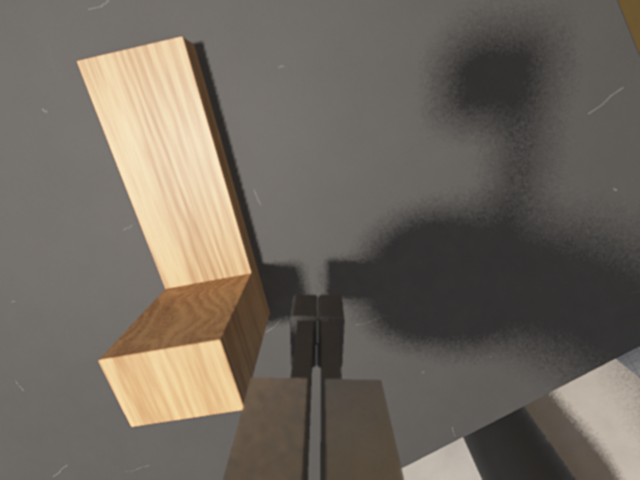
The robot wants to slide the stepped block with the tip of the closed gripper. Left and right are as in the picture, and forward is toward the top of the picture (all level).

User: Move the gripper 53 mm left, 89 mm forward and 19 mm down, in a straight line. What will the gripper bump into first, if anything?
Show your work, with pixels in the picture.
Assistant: Path of the gripper's tip: (317, 318) to (184, 98)
Height above the table: 39 mm to 20 mm
Nothing is in the way.
Answer: Nothing

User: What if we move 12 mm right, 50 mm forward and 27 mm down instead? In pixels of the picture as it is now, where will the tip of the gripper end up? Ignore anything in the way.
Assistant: (343, 192)

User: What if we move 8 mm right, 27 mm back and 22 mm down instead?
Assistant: (332, 340)

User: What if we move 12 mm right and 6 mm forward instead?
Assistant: (346, 305)

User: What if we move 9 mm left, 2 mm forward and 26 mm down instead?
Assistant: (299, 286)

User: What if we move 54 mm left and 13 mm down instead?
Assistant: (203, 302)

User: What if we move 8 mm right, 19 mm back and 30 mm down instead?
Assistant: (332, 317)
